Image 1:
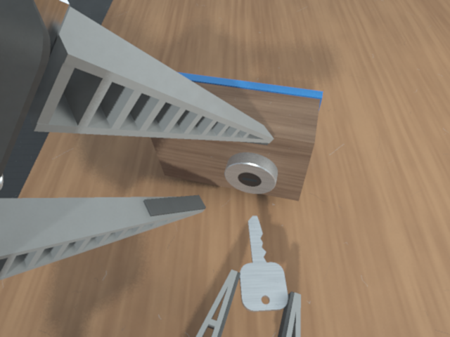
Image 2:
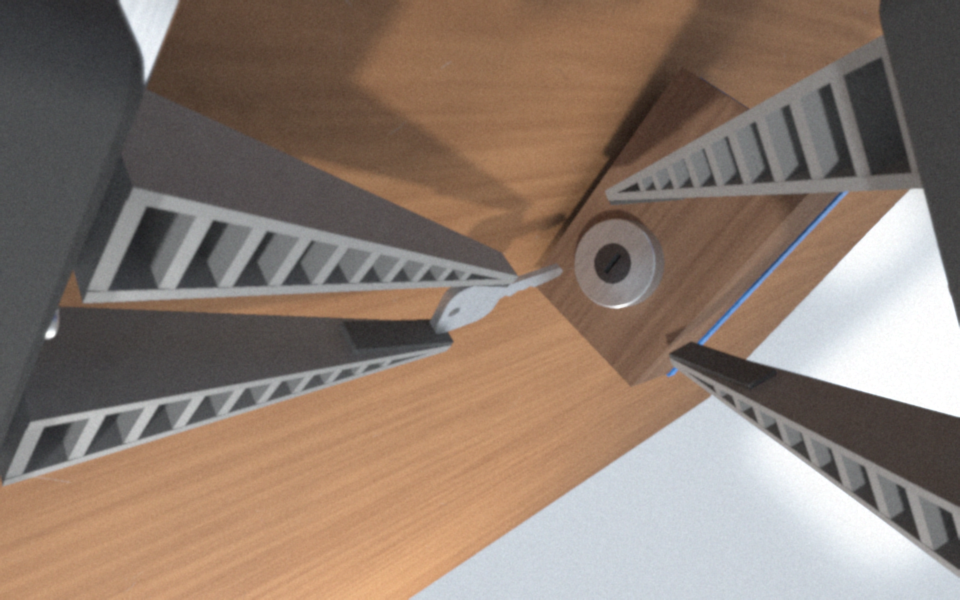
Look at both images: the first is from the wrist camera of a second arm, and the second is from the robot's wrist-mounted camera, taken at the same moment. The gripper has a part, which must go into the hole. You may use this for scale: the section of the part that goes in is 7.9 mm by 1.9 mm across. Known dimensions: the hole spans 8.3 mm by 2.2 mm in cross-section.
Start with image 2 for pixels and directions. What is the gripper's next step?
Swing the part's tail end 13° up in the image and 12° towards the camera, pivoting on its tip. Twist it 8° counterclockwise, as seen from its tail end. Shift the part 2.4 mm up in the image and 8.3 mm towards the camera. Then slide it straight in.
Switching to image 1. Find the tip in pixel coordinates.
(254, 216)
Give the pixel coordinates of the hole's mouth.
(249, 179)
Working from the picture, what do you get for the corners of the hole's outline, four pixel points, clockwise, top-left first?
(242, 177), (256, 179), (256, 182), (242, 179)
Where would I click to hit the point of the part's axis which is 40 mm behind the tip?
(264, 292)
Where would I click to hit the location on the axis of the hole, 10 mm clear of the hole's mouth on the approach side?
(245, 194)
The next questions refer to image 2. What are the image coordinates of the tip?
(559, 271)
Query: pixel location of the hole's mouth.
(612, 263)
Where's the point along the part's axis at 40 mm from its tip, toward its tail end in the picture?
(461, 304)
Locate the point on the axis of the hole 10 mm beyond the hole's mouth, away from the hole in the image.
(597, 263)
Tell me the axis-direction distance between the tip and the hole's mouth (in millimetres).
20.1 mm
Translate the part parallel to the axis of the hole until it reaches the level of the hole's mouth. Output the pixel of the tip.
(590, 270)
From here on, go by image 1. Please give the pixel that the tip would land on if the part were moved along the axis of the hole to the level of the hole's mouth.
(261, 186)
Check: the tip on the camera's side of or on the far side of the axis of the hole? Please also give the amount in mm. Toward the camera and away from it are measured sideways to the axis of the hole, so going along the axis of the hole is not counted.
Far side, 4.0 mm
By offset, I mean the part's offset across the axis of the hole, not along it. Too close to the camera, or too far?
Too far.
